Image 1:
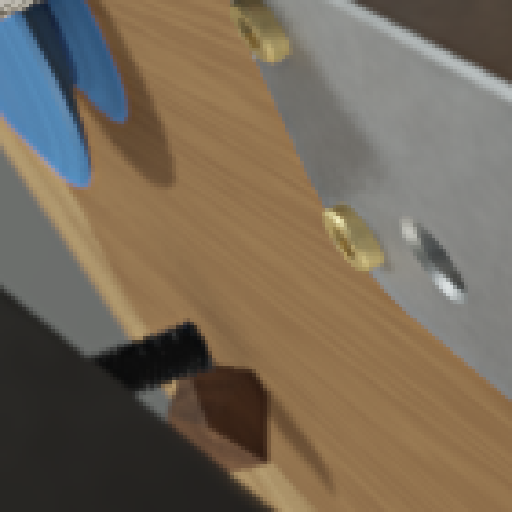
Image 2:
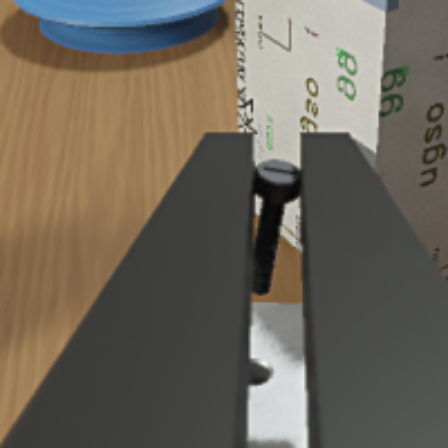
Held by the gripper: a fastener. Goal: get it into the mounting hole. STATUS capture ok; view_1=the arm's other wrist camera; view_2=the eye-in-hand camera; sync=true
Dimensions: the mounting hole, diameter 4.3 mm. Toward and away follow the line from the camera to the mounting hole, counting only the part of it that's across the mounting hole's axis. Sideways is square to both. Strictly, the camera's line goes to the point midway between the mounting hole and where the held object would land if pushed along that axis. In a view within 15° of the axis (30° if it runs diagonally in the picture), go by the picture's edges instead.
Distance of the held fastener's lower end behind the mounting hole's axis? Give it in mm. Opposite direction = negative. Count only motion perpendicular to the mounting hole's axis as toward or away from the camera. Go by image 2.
1.2

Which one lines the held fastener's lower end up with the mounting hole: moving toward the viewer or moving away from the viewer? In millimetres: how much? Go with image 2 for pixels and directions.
Toward, 1.2 mm

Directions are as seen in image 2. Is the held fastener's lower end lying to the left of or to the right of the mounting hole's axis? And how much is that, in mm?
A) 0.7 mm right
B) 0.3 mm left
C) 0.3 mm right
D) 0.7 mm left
A

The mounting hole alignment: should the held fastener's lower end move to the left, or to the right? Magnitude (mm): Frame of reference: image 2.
Left, 0.7 mm

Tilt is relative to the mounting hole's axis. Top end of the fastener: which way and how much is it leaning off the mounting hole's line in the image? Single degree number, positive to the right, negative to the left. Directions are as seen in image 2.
8°

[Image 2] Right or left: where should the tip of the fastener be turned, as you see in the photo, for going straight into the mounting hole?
right

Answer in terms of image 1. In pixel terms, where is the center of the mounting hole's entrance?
(433, 259)

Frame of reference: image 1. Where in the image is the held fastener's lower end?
(201, 345)

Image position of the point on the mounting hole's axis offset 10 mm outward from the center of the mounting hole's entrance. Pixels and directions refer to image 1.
(268, 340)

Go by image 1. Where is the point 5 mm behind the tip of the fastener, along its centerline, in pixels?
(117, 373)

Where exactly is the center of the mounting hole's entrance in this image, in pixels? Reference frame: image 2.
(254, 371)

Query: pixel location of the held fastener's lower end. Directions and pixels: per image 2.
(258, 288)

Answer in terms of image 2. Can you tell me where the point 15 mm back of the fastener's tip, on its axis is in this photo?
(275, 190)

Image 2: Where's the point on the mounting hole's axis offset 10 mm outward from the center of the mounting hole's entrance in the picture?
(253, 314)

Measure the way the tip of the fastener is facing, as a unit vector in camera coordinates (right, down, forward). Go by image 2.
[-0.15, 0.84, 0.52]

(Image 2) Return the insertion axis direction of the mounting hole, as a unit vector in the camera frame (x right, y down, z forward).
[0.00, 0.85, 0.52]

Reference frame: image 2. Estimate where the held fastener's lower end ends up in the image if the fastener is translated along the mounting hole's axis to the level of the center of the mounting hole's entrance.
(259, 365)

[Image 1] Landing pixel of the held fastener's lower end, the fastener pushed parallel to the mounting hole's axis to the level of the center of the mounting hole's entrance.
(415, 239)
